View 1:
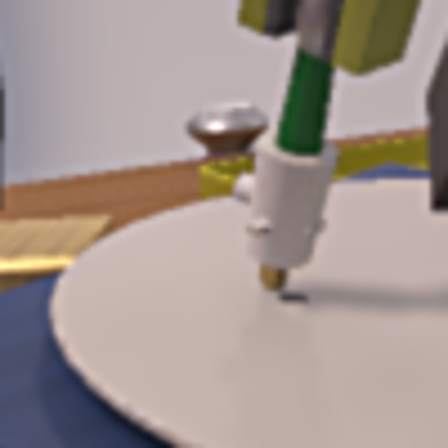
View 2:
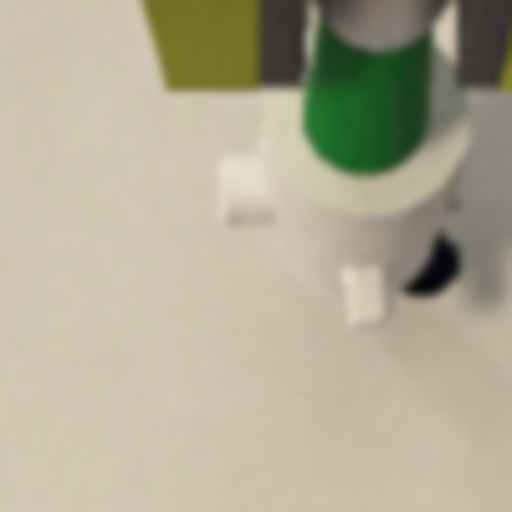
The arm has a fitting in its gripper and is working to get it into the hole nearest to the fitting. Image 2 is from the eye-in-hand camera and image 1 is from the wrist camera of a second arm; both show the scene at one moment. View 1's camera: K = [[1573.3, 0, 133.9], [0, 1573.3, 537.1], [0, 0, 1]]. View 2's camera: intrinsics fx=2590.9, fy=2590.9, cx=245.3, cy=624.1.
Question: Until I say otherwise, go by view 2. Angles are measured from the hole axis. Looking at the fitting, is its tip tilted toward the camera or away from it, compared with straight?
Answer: away
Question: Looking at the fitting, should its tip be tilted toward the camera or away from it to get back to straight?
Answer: toward
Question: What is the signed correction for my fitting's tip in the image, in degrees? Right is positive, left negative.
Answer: 9°
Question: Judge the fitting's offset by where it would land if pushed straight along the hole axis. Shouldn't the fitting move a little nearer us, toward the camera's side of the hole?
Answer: Yes
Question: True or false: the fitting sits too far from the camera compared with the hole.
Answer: True
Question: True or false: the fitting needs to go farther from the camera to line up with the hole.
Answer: False
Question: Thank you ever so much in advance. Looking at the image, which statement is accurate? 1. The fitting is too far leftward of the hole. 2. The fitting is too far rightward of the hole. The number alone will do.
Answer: 1
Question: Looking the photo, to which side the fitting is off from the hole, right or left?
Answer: Left
